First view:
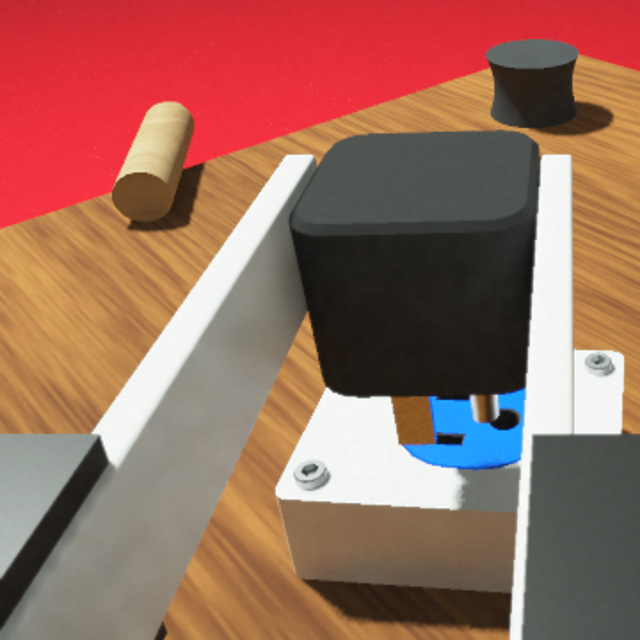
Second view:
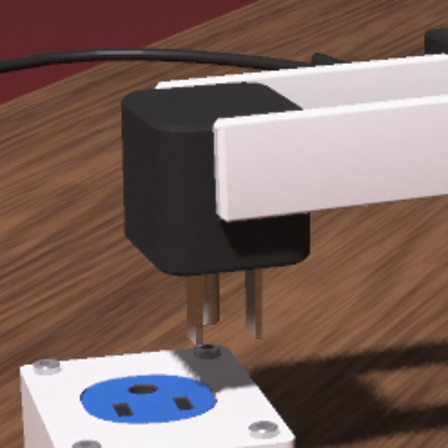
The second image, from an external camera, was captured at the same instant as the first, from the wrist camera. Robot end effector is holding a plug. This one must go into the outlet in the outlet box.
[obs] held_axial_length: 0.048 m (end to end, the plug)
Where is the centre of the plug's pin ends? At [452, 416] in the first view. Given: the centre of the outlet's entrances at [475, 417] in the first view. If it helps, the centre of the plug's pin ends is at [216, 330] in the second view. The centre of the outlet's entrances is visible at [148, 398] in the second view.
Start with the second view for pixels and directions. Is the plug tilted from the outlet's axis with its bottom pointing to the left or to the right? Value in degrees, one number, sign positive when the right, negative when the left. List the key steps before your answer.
Bottom at [216, 330]
30 mm back along its center line: [215, 190]
If it were straight, that would be at [212, 190]
The difference has a component of 2.4 px to the right
At about 4.93 px/mm, that's 2.4 / 4.93 = 0.5 mm
Its back end leans asin(0.5 / 30) = 1° that way, so its bottom points to the left
=> -1
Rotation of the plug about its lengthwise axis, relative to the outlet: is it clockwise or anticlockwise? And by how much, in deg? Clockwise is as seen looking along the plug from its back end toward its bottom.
Anticlockwise, 5 degrees
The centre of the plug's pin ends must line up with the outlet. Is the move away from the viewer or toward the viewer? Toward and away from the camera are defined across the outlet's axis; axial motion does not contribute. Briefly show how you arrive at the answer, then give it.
The second view: bottom at [216, 330], outlet at [148, 398]
The first view: bottom at [452, 416], outlet at [475, 417]
Let g be the gap along the axis, d the offset away from the second view's camera, and s the offset to the right in the second view
s ≈ 14.7 mm
In the second view it looks 13.4 mm out along the axis: 0.94 g + 0.34 d - 0.01 s = 13.4
In the first view it looks -4.0 mm across the axis (right is positive): 0.91 d - 0.42 s = -4.0
Solving: g = 13.5 mm, d = 2.4 mm
=> Toward
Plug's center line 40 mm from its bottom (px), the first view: [427, 219]
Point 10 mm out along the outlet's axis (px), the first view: [472, 377]
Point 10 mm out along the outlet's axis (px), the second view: [146, 352]
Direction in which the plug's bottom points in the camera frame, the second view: [0.01, 0.93, 0.36]
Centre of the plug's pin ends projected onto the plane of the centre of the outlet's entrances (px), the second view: [218, 391]
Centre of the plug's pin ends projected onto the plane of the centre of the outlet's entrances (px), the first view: [458, 472]
